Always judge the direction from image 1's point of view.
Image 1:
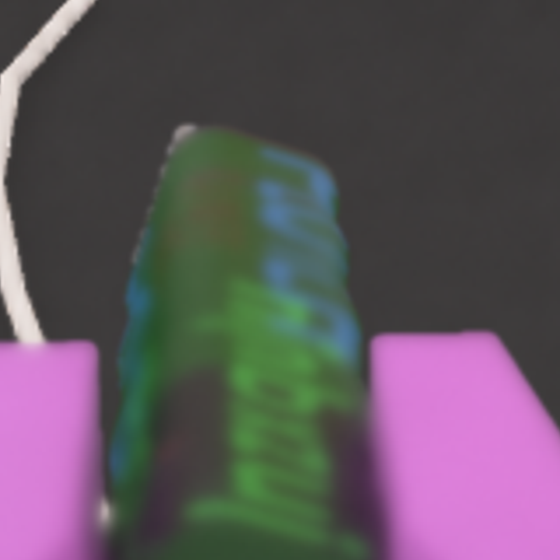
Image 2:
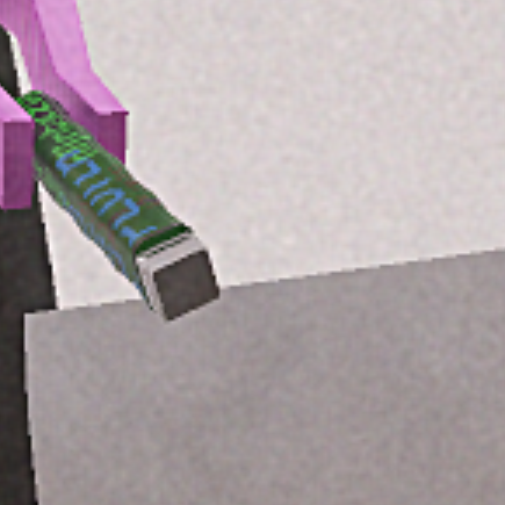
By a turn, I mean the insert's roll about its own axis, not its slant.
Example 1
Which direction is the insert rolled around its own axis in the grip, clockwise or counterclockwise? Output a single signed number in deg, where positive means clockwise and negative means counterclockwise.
20
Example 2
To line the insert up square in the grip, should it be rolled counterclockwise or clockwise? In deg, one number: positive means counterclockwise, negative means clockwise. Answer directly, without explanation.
20
